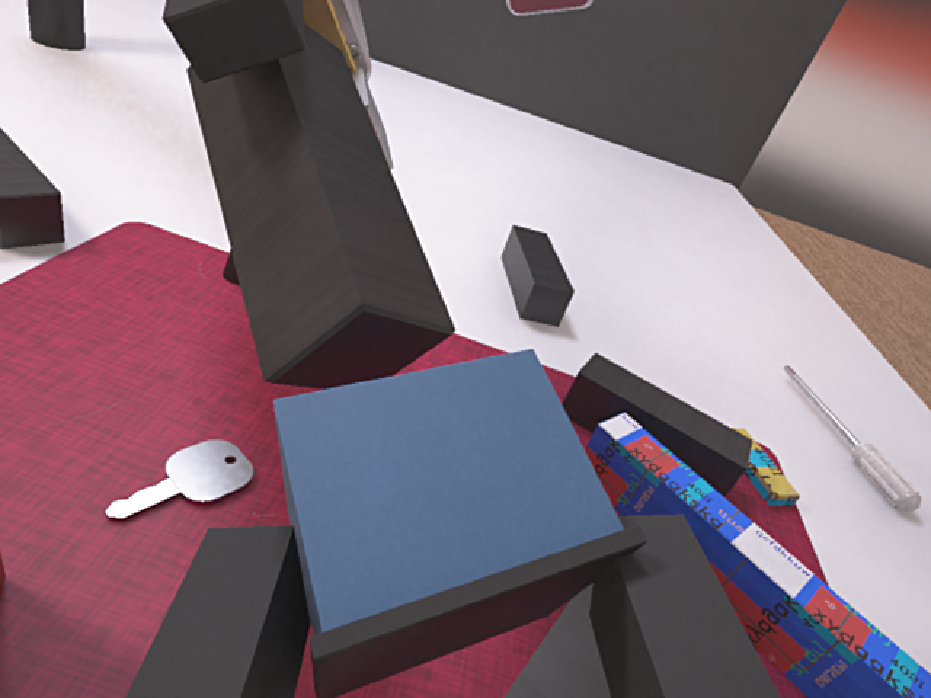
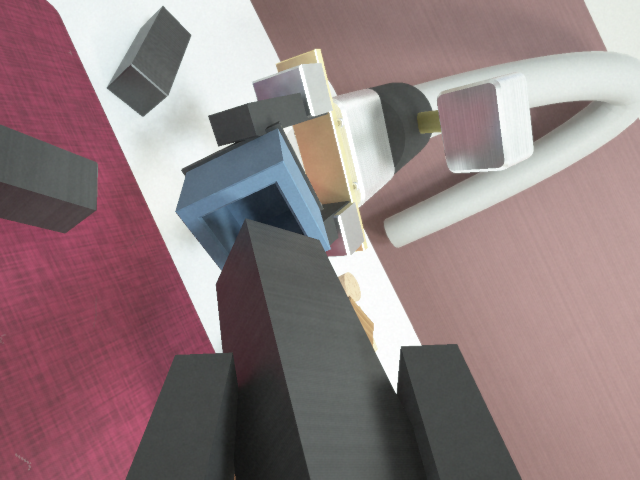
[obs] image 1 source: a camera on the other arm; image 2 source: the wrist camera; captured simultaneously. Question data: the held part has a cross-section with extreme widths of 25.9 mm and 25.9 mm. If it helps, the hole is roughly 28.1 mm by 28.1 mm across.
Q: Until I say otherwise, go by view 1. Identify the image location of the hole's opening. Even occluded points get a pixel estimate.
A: (399, 434)
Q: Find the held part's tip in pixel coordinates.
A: (365, 358)
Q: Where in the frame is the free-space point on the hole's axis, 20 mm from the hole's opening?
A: (369, 344)
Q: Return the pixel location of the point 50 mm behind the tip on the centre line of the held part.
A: (300, 161)
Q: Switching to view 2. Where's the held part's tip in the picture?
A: (267, 260)
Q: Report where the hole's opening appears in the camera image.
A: (257, 232)
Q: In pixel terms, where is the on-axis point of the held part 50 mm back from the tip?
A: (303, 385)
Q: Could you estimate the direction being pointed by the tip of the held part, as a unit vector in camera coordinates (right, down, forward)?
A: [-0.27, -0.54, 0.80]
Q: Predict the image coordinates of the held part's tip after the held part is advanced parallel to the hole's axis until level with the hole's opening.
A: (265, 234)
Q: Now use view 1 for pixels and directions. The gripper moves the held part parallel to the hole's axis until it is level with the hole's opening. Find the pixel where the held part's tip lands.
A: (389, 431)
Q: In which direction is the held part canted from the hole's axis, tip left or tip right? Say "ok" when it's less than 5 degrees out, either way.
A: ok
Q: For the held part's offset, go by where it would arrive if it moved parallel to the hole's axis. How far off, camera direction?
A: 2.5 mm too close to the camera.
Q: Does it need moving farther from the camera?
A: Yes.
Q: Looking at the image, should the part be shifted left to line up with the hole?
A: No
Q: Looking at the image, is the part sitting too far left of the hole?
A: Yes
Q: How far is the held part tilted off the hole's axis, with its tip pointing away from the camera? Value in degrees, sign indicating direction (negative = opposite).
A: 7.4
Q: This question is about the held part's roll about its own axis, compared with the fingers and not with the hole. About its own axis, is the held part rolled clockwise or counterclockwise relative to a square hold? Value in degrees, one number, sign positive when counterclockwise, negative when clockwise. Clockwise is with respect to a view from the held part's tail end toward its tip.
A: -28.7
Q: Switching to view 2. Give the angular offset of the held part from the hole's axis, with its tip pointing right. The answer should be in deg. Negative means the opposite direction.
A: -7.4
